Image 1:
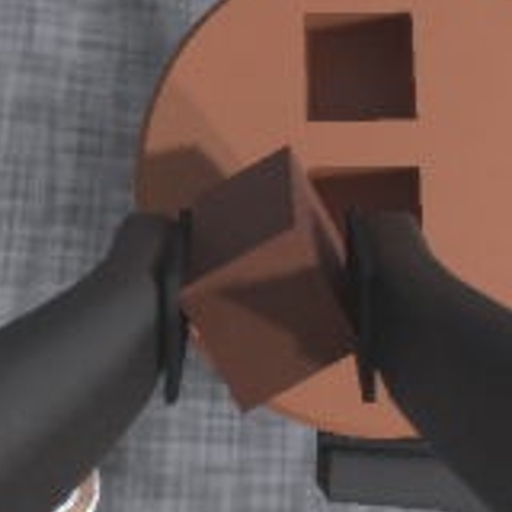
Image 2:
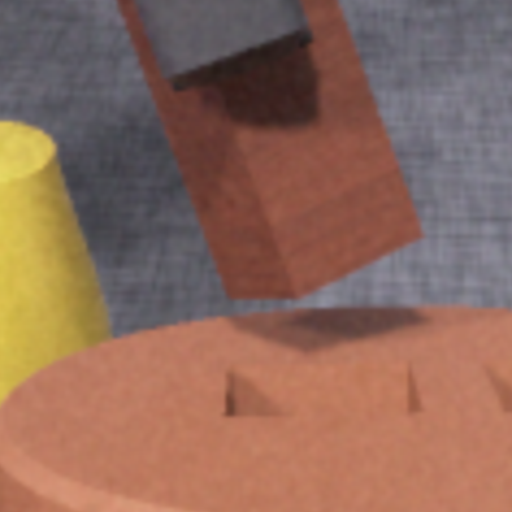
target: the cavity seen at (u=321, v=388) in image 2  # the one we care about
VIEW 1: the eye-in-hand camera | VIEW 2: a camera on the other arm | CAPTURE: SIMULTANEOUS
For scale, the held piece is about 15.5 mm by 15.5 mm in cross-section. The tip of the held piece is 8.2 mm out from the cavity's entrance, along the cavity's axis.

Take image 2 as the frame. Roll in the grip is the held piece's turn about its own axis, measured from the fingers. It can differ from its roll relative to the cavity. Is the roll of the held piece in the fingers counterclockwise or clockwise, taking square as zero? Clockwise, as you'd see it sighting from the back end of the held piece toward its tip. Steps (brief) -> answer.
Across its tip, its midline runs from (261, 299) to (385, 238)
Square in the fingers, that would run from (252, 295) to (396, 241)
So it's rolled about 29° counterclockwise
=> Counterclockwise
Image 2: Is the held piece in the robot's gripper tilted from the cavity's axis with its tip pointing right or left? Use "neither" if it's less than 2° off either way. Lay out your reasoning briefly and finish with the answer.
Tip at (324, 268)
20 mm back along its center line: (256, 83)
If it were straight, that would be at (324, 70)
The difference has a component of 68.2 px left
At about 9.98 px/mm, that's 68.2 / 9.98 = 6.8 mm
Its back end leans asin(6.8 / 20) = 20° that way, so its tip points right
=> Right
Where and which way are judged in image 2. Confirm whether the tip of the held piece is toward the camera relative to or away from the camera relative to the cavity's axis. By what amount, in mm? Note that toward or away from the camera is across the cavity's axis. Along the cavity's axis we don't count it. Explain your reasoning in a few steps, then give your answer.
Tip at (324, 268), cavity at (321, 388)
Gap along the axis ≈ 8.2 mm
Pushed straight in, it lands at (325, 348)
Its miss has a component of 39.5 px away from the camera
Scale that way ≈ 2.65 px/mm
Offset = 39.5 / 2.65 = 14.9 mm
=> Away, 14.9 mm
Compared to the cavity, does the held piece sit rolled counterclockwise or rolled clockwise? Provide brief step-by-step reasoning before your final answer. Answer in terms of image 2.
Across its tip, its midline runs from (261, 299) to (385, 238)
Matched to the cavity, that would run from (252, 295) to (396, 241)
So it's rolled about 29° counterclockwise
=> Counterclockwise
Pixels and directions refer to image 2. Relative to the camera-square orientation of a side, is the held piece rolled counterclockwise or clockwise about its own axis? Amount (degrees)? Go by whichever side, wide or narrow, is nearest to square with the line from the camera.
Counterclockwise, 26°
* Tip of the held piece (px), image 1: (268, 215)
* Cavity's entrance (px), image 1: (365, 225)
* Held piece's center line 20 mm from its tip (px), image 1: (268, 255)
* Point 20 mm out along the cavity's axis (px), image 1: (376, 212)
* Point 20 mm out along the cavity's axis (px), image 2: (321, 173)
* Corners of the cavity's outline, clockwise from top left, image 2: (229, 365), (408, 362), (424, 413), (224, 416)
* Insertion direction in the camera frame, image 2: [0.00, 1.00, 0.05]
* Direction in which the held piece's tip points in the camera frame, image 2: [0.34, 0.94, 0.07]
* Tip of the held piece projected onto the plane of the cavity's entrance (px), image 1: (268, 220)
